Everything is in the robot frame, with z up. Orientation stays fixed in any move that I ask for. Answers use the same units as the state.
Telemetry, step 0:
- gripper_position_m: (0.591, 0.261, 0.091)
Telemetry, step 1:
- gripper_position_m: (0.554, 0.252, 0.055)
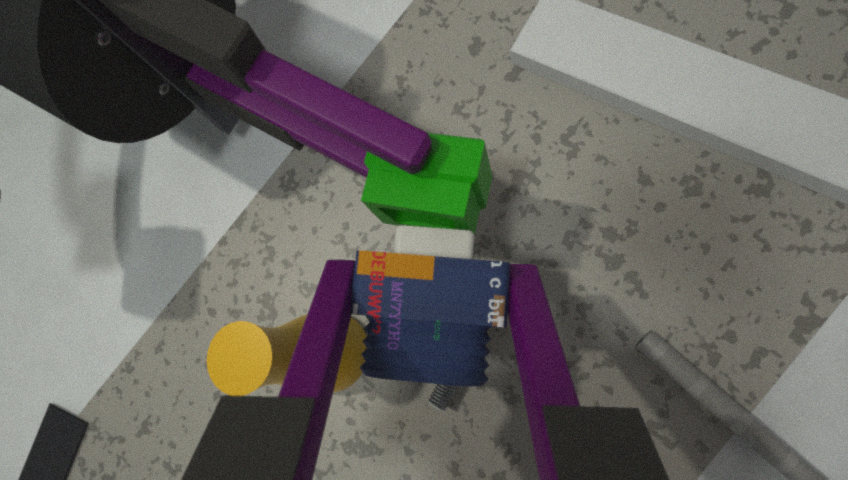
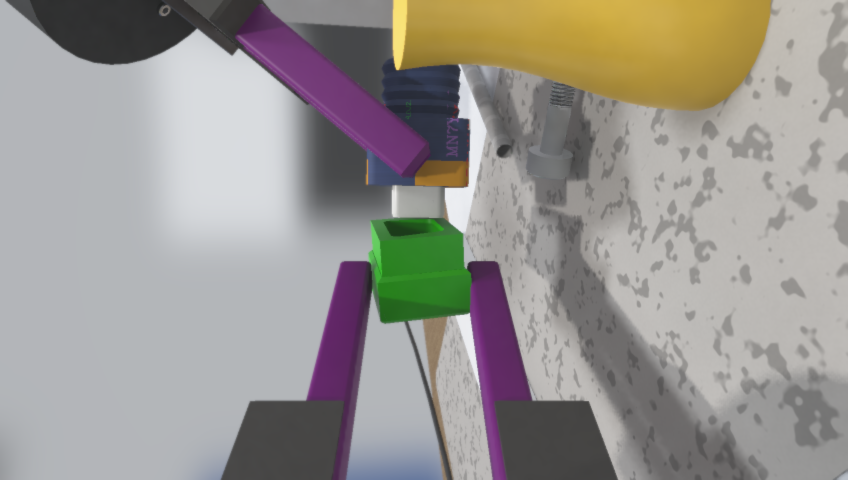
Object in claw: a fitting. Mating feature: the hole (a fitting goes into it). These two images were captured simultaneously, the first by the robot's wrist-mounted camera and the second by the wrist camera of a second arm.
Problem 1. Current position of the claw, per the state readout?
(0.554, 0.252, 0.055)

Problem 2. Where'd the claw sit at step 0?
(0.591, 0.261, 0.091)
